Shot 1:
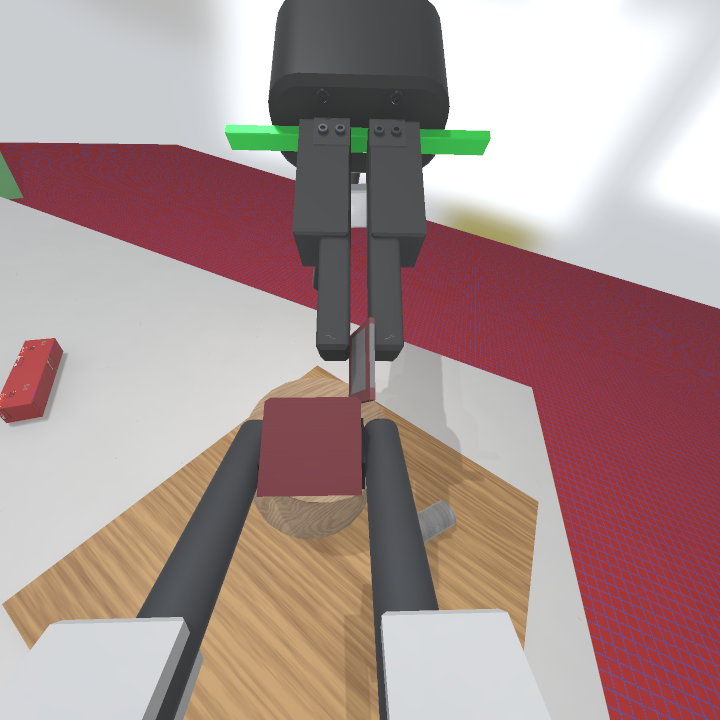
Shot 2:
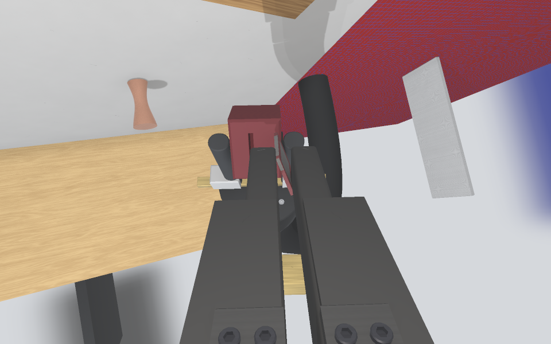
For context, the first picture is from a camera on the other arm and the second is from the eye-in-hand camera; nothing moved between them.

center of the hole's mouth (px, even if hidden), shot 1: (313, 404)
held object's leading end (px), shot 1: (360, 403)
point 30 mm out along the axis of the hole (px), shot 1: (315, 333)
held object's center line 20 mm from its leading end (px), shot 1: (360, 354)
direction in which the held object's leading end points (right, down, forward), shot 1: [0.00, 0.97, -0.24]
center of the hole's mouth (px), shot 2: (251, 152)
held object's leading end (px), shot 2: (282, 149)
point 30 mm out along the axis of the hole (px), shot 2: (248, 176)
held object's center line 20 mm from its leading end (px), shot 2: (284, 165)
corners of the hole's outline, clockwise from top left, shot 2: (248, 133), (252, 133), (254, 170), (250, 170)
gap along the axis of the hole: 0.6 mm
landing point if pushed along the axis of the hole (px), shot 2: (282, 149)
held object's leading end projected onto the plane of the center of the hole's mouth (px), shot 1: (360, 404)

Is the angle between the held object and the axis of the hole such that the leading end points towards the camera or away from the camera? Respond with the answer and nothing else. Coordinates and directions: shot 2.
towards

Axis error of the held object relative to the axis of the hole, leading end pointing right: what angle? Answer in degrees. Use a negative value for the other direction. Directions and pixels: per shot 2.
-1

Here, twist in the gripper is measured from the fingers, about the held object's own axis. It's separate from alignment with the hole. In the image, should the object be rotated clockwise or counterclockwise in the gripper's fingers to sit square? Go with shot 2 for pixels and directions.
clockwise

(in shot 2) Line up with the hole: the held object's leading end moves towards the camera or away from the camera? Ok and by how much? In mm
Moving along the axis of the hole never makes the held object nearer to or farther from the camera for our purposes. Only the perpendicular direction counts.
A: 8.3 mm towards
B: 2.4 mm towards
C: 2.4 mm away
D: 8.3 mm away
C

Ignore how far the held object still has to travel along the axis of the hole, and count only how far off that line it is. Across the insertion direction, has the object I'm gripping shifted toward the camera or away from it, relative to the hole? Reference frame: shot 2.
It has shifted toward the camera.

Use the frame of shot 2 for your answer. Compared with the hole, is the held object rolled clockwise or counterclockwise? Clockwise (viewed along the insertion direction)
counterclockwise

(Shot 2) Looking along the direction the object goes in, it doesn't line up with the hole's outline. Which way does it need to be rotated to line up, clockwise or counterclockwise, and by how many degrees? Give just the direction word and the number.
clockwise 19
